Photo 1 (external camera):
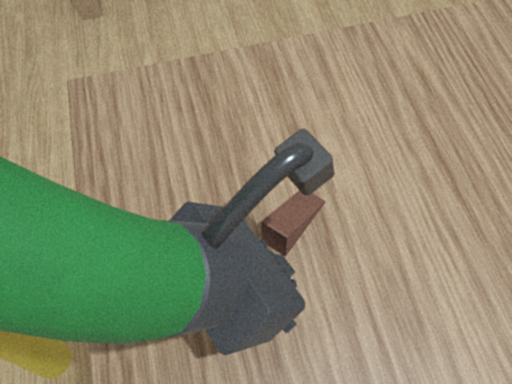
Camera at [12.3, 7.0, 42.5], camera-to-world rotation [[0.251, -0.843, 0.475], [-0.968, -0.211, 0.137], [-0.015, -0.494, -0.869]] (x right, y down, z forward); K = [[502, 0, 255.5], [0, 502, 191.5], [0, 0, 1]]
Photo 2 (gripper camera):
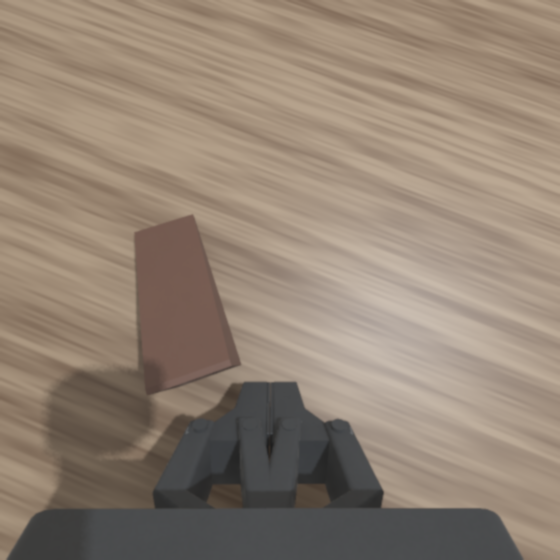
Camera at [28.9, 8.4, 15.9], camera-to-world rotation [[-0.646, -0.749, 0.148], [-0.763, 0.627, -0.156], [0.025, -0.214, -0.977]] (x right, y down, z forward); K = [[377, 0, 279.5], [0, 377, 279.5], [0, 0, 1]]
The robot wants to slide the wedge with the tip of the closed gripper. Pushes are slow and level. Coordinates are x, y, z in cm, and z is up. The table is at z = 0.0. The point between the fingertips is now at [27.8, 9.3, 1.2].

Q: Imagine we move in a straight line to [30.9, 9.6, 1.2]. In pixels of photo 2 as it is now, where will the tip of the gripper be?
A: [211, 342]

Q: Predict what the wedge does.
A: It slides along with almost no turn.
